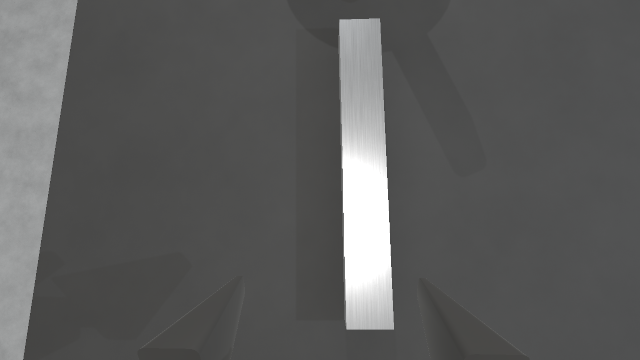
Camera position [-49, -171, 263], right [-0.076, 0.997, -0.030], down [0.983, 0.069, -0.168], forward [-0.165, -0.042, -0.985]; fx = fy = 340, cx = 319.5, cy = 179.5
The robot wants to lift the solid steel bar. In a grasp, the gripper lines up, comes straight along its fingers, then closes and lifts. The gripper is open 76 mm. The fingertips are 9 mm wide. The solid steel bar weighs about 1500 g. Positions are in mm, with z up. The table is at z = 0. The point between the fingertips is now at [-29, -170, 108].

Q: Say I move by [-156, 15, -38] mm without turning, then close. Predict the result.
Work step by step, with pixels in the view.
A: Open fingertips: [311, 21] and [433, 19]
Their height above the table: 70 mm
Way in: clear.
Between the pads: nothing. They close 46 mm short of it.
Answer: The fingers miss it, and close on air.

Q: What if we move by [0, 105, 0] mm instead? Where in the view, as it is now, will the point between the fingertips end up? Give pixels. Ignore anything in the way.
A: [577, 305]

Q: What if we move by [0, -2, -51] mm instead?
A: [327, 272]

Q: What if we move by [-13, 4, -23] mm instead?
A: [340, 253]
